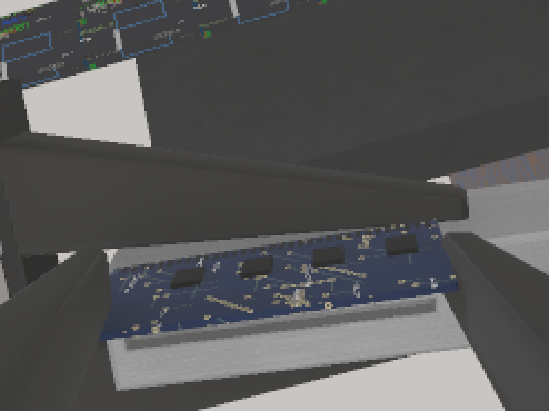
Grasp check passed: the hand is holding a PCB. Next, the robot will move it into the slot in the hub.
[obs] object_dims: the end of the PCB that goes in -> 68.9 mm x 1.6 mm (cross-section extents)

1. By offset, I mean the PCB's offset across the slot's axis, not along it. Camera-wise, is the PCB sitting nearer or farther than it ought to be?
nearer
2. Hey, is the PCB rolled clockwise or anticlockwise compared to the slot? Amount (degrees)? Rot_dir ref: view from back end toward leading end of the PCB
3.0° anticlockwise
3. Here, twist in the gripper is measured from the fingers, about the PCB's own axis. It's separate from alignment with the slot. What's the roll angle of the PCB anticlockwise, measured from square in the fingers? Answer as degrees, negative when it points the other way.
8.1
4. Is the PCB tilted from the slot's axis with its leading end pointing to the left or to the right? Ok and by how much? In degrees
4.7° right
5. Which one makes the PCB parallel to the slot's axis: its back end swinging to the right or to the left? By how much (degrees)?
4.7° right
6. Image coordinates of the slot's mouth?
(278, 325)
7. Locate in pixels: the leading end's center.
(271, 247)
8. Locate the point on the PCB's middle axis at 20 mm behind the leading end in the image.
(263, 283)
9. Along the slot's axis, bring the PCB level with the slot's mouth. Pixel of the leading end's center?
(271, 238)
